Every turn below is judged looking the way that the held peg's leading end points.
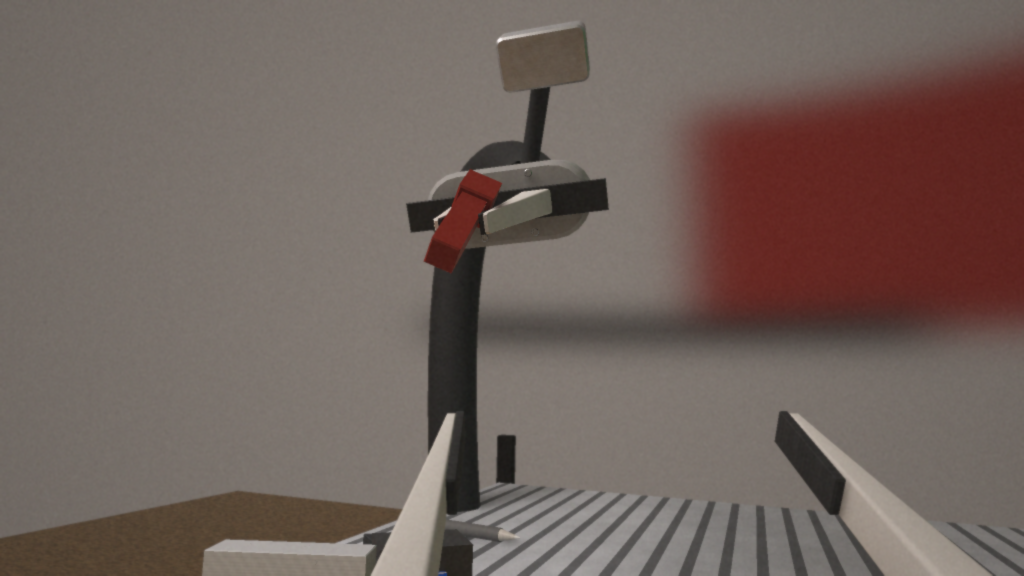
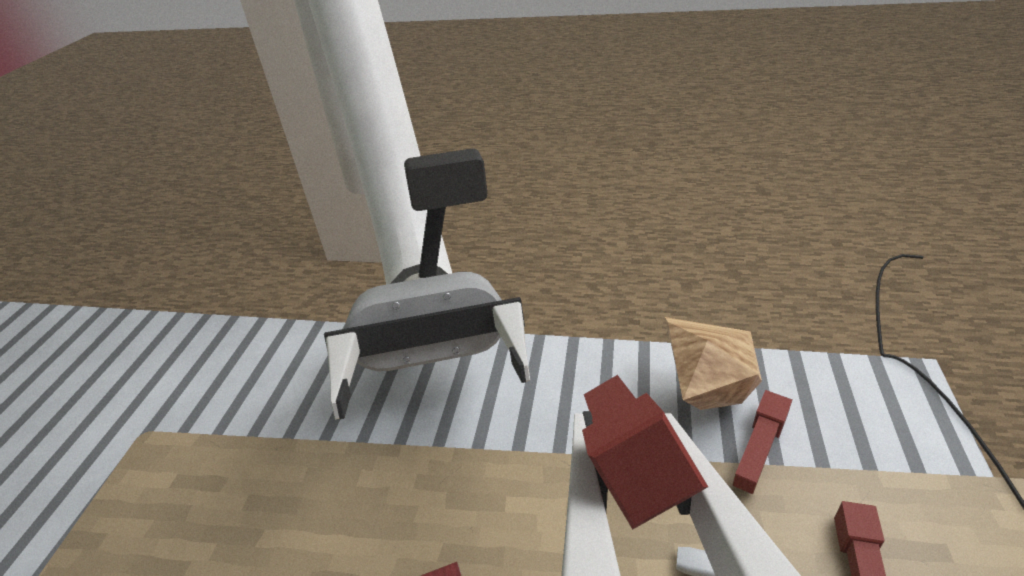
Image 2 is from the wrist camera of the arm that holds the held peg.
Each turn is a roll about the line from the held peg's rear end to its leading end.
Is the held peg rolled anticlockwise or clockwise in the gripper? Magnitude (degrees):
Anticlockwise, 31 deg

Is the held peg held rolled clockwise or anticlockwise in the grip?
Anticlockwise
